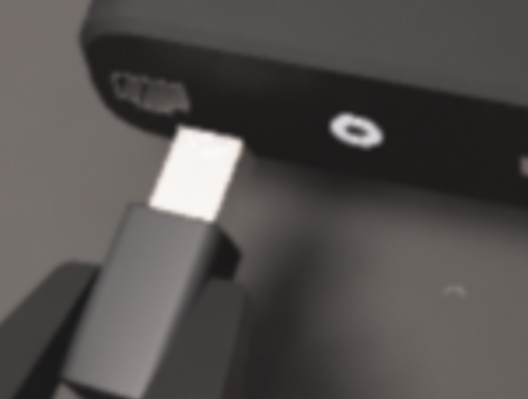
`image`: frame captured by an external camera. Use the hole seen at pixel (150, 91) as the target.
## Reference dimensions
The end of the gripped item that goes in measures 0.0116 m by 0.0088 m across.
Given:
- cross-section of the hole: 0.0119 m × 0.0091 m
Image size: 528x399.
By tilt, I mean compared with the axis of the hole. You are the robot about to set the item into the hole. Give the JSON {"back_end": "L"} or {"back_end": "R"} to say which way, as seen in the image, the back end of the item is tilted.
{"back_end": "L"}
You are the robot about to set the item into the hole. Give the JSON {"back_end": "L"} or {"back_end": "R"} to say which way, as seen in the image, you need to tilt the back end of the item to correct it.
{"back_end": "R"}
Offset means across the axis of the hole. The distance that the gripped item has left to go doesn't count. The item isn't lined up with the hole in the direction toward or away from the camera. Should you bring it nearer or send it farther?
Farther
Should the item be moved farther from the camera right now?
Yes
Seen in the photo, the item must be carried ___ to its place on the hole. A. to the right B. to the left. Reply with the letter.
B
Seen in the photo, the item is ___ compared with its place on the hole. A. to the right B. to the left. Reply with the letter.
A
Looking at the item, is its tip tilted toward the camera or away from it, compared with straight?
toward
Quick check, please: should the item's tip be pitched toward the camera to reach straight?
No
